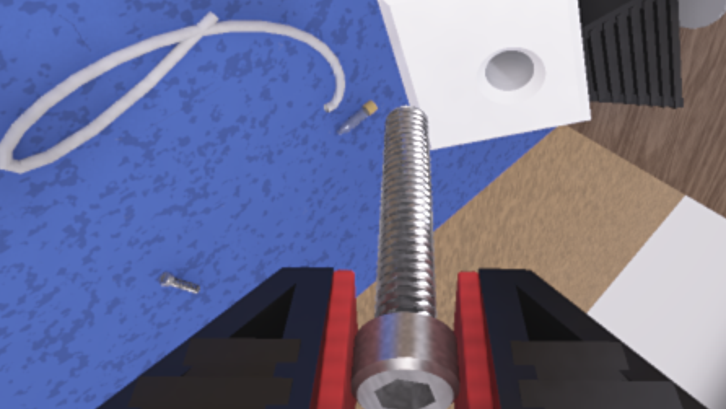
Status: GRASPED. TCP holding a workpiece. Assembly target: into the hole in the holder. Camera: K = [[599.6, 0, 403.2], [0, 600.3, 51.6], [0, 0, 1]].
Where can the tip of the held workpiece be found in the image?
(406, 121)

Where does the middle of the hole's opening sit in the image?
(511, 76)

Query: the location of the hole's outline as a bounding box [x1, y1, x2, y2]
[486, 55, 536, 96]

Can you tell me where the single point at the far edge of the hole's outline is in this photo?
(512, 96)

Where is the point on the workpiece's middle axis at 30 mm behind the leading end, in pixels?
(405, 327)

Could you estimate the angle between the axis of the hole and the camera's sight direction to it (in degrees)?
35 degrees

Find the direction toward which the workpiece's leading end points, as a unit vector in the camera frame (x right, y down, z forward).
[0.01, -0.54, 0.84]

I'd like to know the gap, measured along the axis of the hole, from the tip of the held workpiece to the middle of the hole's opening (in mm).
8 mm

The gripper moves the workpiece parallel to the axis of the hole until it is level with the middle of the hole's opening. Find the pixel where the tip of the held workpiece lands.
(406, 86)

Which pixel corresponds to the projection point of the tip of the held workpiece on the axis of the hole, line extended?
(520, 110)

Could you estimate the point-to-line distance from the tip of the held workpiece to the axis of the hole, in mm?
15 mm
